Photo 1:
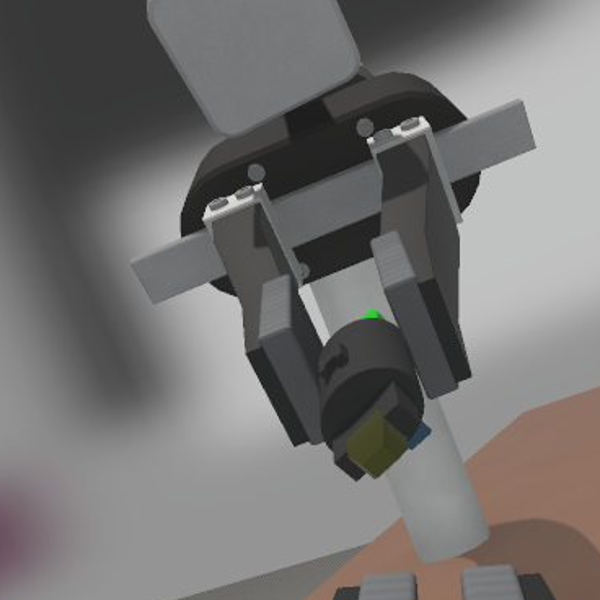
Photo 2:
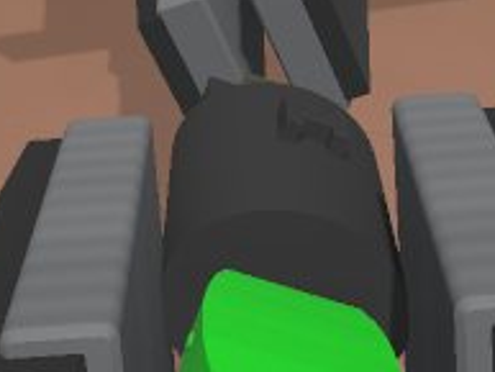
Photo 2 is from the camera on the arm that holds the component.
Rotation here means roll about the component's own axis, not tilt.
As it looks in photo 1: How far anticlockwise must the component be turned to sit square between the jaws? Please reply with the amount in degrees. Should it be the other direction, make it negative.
-23
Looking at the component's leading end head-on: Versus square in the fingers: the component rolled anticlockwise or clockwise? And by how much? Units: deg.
Anticlockwise, 23°
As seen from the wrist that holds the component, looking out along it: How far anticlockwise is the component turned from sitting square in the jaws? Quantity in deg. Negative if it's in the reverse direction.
-23
